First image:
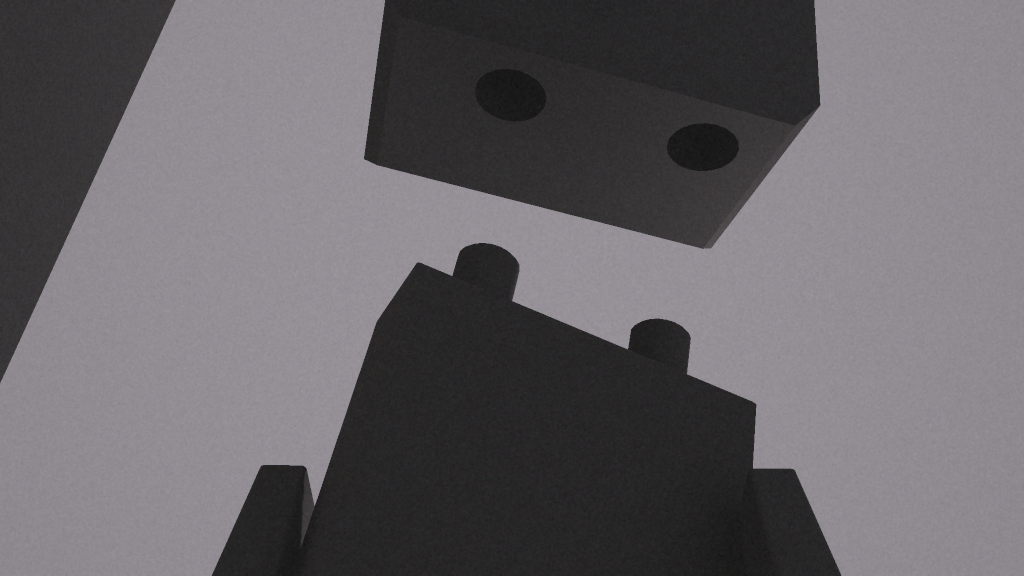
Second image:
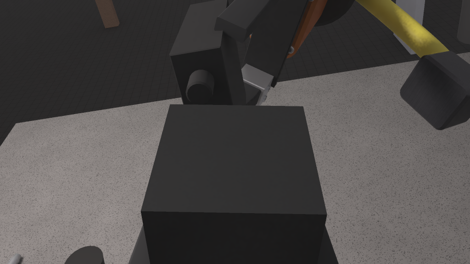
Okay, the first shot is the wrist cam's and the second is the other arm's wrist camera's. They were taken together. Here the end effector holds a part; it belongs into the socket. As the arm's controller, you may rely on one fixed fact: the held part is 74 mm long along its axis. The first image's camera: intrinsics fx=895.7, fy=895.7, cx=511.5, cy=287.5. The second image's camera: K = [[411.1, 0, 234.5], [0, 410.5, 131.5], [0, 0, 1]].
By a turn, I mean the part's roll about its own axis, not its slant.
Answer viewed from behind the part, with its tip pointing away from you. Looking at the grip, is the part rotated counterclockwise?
No

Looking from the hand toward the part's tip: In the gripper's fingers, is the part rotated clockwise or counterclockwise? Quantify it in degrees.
24.8° clockwise
